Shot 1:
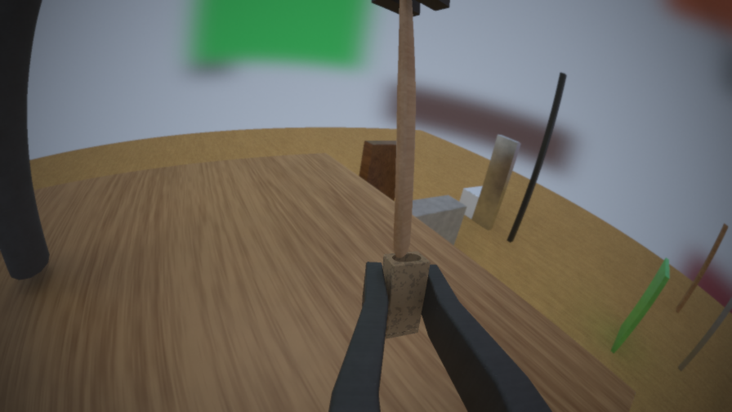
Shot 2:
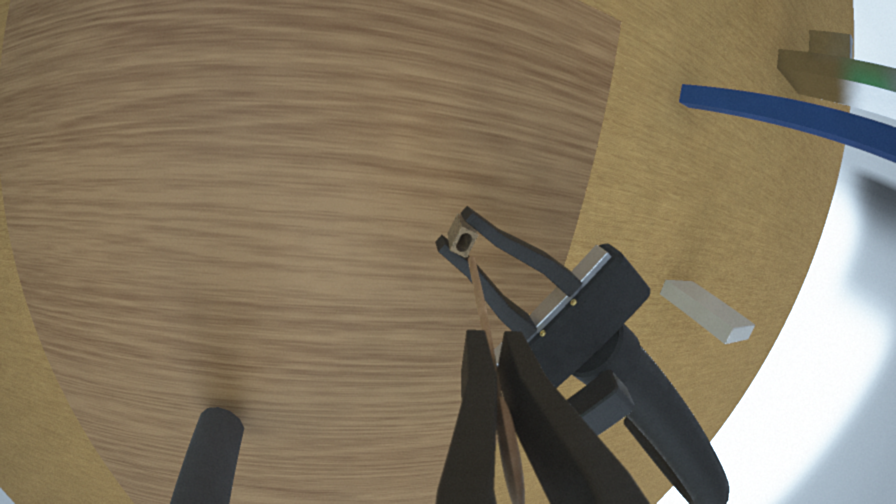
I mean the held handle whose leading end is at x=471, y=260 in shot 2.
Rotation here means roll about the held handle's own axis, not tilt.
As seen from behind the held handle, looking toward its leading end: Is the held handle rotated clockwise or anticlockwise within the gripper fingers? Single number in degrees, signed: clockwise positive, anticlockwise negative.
-18
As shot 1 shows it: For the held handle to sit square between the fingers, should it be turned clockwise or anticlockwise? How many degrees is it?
18 degrees clockwise
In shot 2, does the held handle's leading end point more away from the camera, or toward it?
away
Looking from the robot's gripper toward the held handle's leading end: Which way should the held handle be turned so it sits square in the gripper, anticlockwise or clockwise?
clockwise
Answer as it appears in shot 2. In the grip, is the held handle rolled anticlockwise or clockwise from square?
anticlockwise
